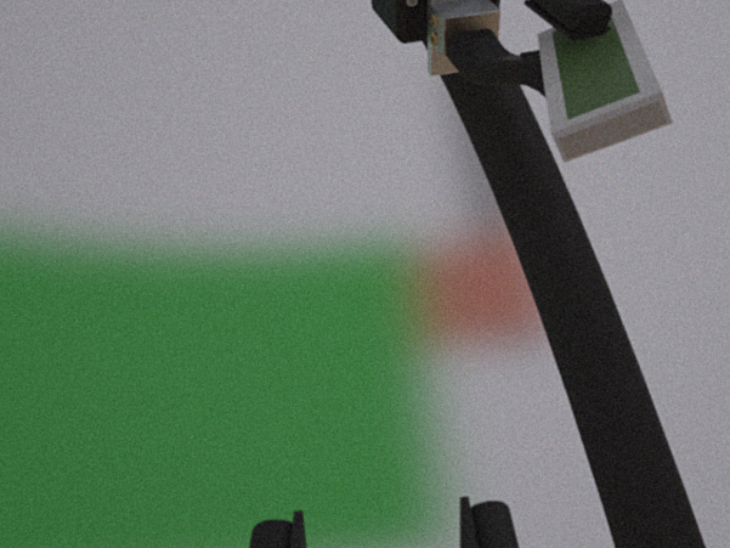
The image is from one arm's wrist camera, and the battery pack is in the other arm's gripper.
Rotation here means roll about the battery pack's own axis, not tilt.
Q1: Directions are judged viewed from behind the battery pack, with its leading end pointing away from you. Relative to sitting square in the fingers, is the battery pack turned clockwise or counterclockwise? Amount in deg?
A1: Clockwise, 27°
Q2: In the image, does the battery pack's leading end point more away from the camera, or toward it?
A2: Toward
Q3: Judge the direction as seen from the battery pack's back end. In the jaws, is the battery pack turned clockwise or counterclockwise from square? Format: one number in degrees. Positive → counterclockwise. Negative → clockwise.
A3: -27
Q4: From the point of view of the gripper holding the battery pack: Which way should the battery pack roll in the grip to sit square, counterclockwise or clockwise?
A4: Counterclockwise
